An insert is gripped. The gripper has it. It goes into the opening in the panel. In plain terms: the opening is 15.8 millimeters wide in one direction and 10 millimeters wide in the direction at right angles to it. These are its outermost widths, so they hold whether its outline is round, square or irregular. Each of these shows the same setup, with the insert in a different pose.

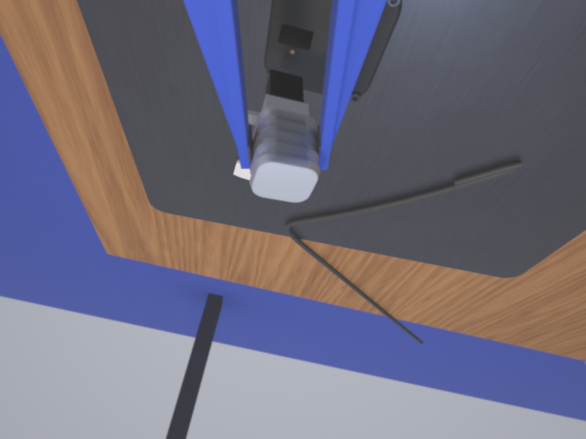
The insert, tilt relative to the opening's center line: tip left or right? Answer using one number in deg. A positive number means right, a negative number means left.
-9

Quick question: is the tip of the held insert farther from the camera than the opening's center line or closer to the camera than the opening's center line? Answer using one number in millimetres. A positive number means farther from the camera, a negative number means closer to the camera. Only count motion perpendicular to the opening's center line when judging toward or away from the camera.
12

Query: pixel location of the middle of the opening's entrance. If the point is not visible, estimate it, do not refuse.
(295, 37)

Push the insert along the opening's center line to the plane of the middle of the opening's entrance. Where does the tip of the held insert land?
(289, 59)

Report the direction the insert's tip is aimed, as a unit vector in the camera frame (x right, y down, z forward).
[-0.02, -0.81, 0.59]

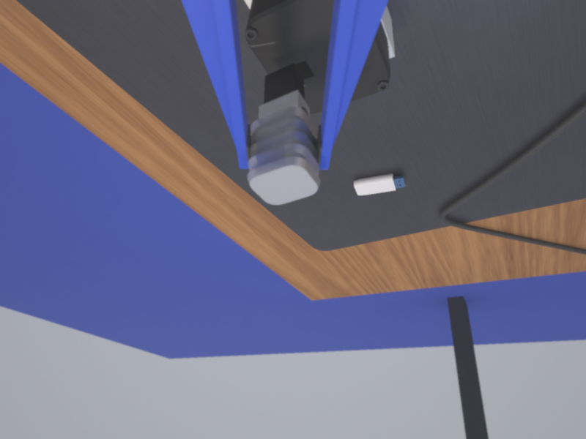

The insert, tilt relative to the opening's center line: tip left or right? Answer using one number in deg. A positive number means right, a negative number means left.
-4

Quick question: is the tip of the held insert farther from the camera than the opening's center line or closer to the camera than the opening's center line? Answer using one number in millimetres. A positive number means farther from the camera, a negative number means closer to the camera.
-7

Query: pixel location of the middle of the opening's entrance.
(295, 73)

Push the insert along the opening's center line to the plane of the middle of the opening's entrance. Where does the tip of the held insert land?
(286, 60)

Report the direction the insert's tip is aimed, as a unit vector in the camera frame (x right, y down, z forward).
[-0.01, -0.84, 0.54]

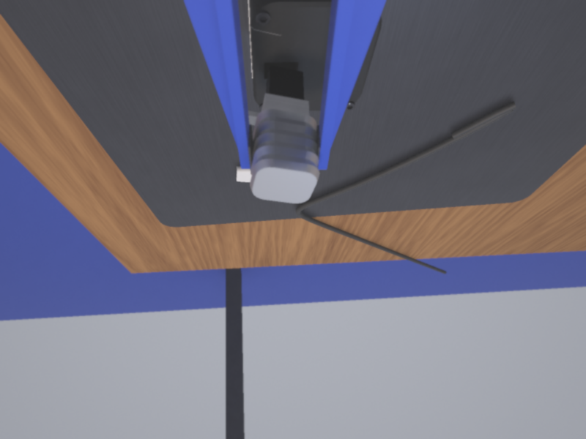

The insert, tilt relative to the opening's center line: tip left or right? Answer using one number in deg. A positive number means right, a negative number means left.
3

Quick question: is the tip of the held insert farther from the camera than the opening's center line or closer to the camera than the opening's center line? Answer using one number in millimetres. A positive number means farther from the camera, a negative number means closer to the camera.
1

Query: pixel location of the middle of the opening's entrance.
(281, 70)

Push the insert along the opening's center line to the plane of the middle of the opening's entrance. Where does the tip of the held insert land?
(284, 72)

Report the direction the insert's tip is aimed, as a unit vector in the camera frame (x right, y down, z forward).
[-0.01, -0.84, 0.54]

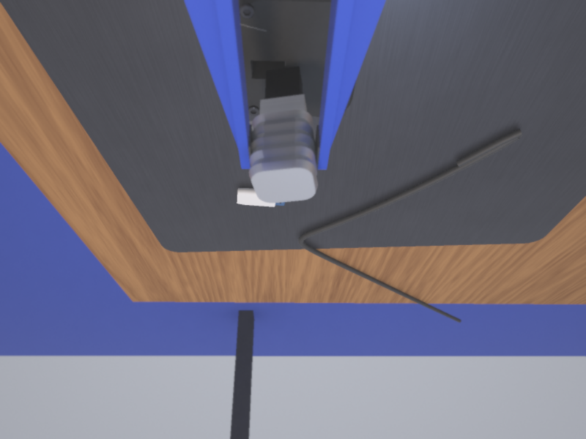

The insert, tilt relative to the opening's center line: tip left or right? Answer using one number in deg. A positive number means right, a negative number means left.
0

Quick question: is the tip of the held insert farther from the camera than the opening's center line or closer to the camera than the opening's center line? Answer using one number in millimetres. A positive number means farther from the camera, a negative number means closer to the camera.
1

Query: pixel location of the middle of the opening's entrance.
(268, 70)

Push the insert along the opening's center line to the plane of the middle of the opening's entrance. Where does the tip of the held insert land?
(284, 72)

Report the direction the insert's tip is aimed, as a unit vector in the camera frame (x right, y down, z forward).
[-0.01, -0.84, 0.54]

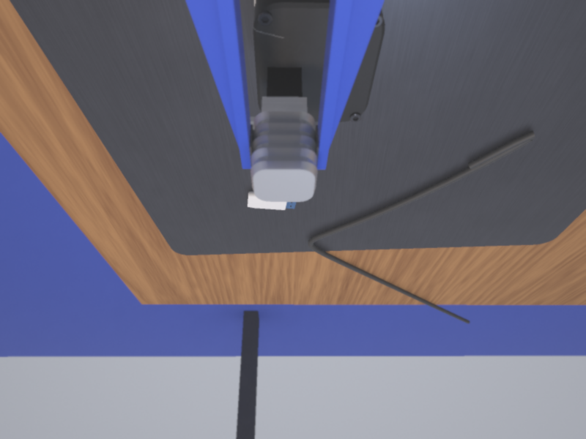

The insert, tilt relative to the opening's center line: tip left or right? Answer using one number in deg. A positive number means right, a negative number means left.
0

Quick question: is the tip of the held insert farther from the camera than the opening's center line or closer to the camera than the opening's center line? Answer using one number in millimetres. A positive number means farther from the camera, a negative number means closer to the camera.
0

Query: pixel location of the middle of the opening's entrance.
(284, 76)

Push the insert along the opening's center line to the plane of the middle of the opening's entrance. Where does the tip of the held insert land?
(284, 76)

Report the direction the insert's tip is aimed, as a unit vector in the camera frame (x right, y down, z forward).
[-0.01, -0.84, 0.54]

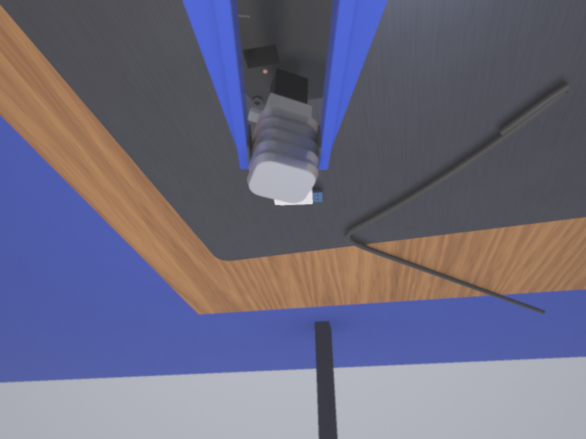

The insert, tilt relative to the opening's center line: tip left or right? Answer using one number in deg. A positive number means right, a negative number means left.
3

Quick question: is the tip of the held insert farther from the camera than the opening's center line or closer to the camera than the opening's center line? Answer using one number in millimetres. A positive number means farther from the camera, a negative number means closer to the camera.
7

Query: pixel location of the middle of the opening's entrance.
(261, 56)

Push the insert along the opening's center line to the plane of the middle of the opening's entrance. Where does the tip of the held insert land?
(289, 70)

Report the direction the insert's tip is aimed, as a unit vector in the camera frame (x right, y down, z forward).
[0.04, -0.81, 0.59]

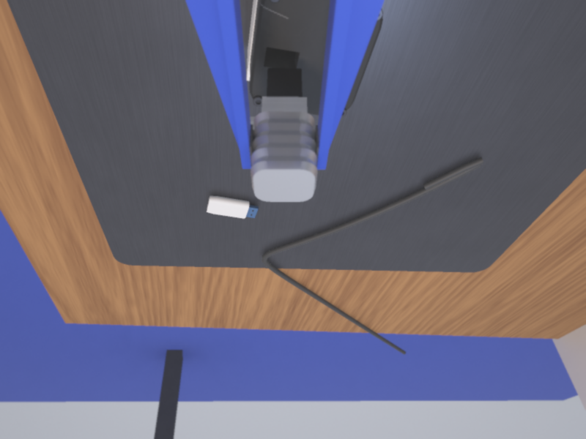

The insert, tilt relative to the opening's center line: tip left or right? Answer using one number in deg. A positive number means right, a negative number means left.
3

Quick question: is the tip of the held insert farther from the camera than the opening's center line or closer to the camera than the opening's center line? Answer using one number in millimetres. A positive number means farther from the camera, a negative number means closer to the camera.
3

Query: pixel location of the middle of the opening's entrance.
(281, 59)

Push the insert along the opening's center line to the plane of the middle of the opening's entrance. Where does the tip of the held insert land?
(283, 64)

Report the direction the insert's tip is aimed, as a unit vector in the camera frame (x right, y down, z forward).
[-0.01, -0.84, 0.54]

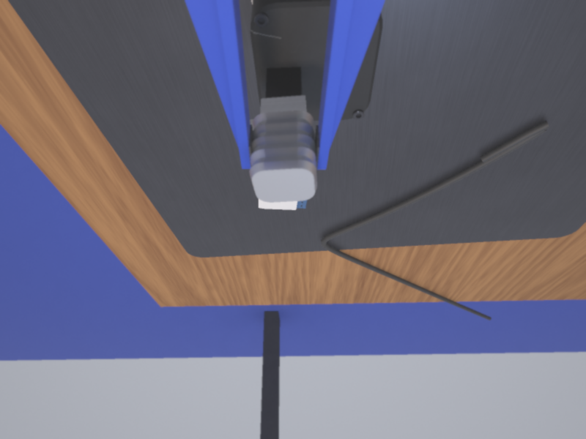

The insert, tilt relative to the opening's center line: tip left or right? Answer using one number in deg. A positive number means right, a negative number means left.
0

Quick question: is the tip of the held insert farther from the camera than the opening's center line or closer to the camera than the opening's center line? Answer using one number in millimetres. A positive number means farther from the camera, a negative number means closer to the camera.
0

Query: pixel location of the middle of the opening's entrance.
(284, 76)

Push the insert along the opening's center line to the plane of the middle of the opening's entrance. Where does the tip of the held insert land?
(284, 76)

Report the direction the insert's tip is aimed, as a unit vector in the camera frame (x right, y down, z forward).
[-0.01, -0.84, 0.54]
